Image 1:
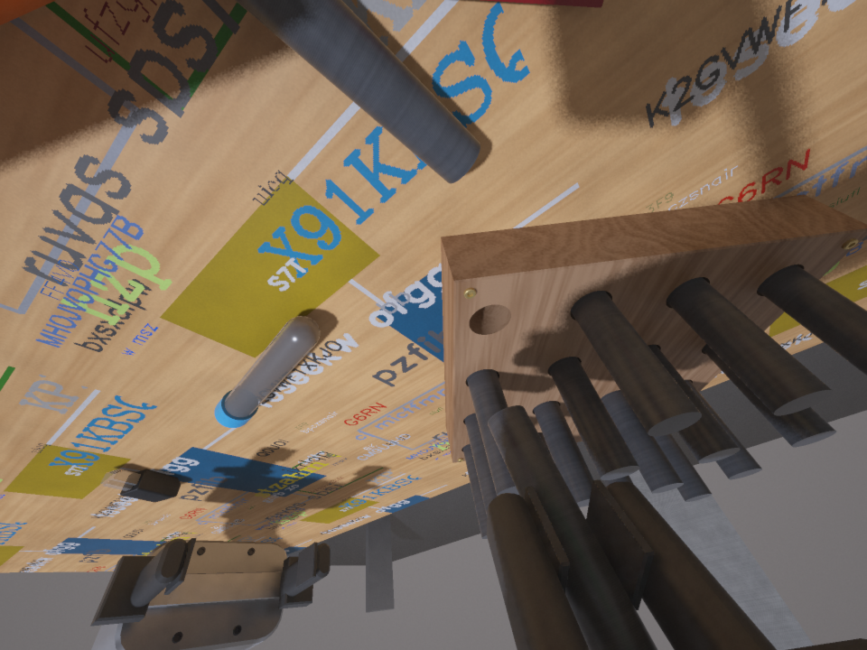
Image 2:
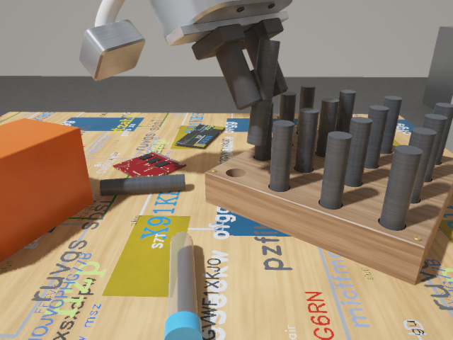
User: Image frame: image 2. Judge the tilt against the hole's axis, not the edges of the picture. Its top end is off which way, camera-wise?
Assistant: Away from the camera.

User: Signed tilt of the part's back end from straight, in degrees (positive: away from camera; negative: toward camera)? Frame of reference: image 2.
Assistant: +6.8°

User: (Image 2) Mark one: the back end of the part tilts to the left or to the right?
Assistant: right

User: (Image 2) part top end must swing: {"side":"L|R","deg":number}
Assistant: {"side":"L","deg":5.6}

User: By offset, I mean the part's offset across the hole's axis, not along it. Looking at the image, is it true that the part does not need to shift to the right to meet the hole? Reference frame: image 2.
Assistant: Yes

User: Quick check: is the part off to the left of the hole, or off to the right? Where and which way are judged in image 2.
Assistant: It's off to the right.

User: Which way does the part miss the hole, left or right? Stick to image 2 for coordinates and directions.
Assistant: right

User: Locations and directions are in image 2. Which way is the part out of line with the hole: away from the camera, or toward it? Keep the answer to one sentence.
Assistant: It is out of line toward the camera.

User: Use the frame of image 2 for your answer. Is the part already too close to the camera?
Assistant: Yes
